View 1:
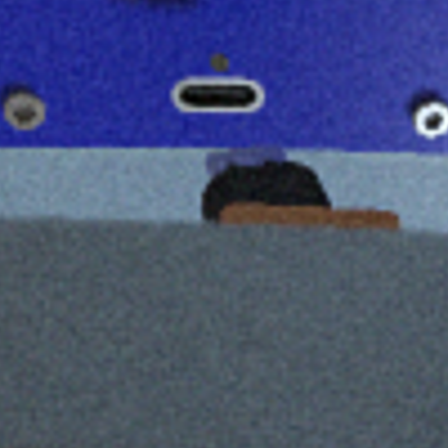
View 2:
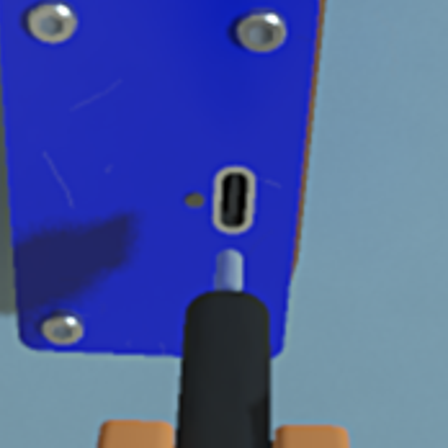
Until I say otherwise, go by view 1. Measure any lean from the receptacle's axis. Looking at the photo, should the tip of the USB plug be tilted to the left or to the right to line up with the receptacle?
To the right.
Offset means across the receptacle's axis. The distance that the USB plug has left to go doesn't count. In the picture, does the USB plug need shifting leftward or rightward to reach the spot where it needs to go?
It needs shifting leftward.
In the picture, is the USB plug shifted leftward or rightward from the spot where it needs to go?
It's shifted rightward.
